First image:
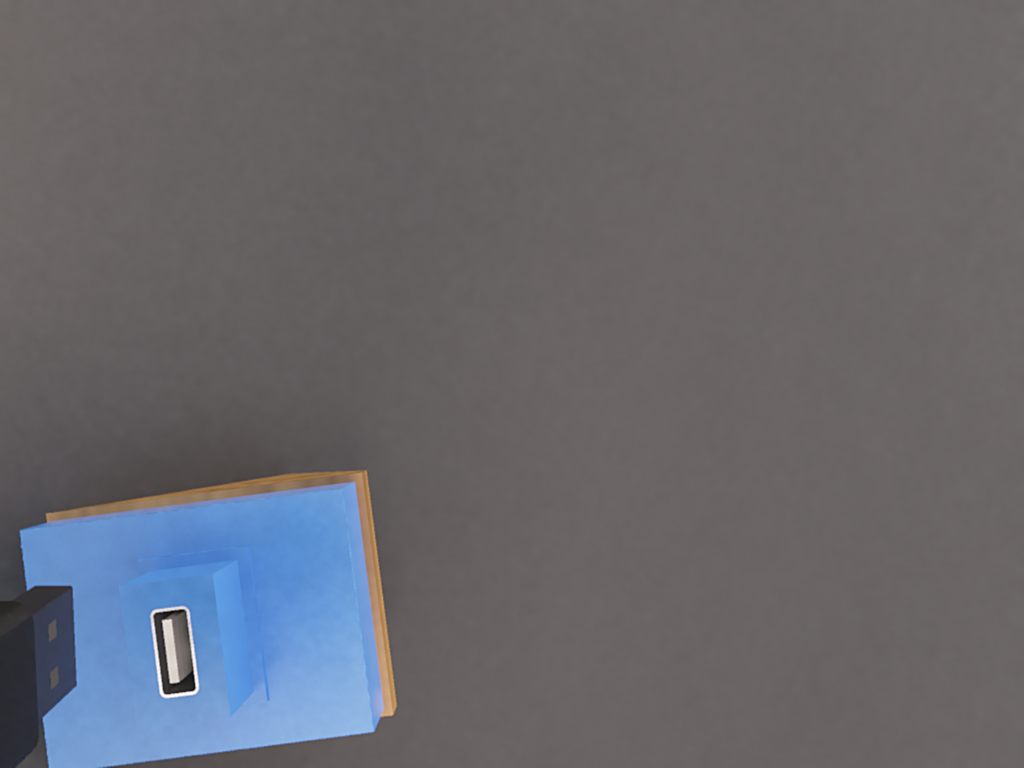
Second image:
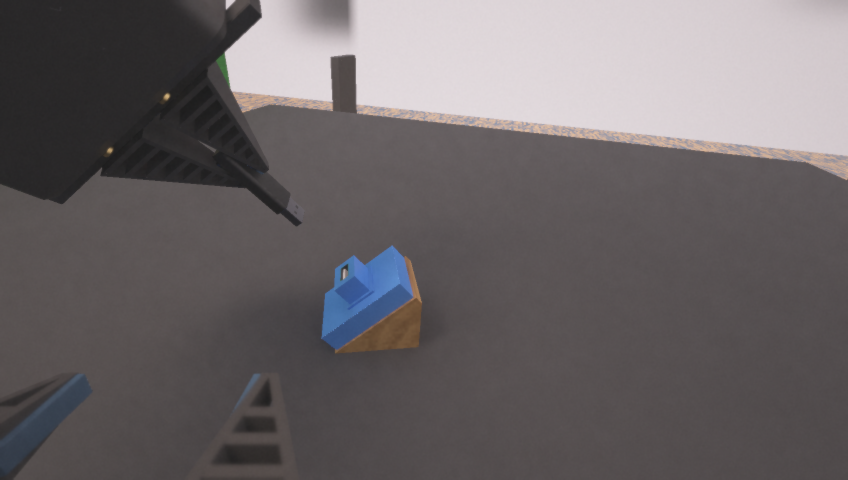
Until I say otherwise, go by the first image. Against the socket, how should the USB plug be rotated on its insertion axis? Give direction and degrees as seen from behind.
Anticlockwise 7°
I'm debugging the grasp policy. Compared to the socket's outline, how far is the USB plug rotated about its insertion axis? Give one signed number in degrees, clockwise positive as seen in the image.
7°
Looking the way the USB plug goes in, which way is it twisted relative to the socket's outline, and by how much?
Clockwise, 7°
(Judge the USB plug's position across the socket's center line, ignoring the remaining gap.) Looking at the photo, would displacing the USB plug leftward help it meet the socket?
No
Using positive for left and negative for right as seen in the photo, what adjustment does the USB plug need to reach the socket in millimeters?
-1 mm
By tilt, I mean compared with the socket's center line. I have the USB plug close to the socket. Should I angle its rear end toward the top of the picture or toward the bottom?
Top
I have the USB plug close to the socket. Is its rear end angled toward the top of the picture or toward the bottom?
Bottom
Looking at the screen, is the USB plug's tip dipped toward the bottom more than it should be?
No
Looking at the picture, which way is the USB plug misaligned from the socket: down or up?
Up
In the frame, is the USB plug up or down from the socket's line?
It's up from the line in the frame.
